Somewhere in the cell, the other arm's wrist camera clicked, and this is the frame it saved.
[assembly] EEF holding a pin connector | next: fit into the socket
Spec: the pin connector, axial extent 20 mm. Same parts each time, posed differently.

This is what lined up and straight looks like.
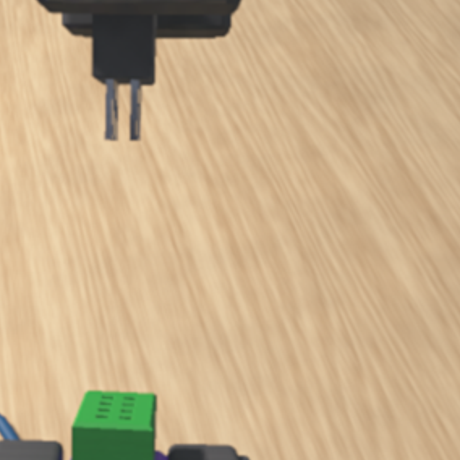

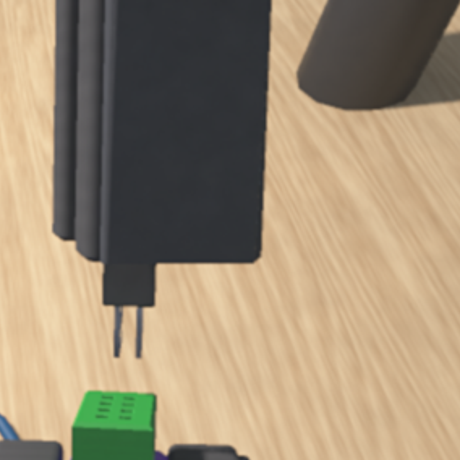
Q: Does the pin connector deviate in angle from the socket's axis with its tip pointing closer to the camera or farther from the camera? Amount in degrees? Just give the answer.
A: 0.1 degrees farther

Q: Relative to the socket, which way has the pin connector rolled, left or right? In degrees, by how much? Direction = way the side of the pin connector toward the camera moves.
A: 1.9 degrees right

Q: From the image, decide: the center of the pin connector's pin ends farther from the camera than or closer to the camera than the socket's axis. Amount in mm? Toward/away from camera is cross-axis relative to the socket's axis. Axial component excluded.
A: 9.0 mm farther

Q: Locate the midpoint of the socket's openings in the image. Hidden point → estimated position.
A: (116, 406)

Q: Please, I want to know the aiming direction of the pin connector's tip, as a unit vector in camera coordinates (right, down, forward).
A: [-0.02, 0.99, 0.12]
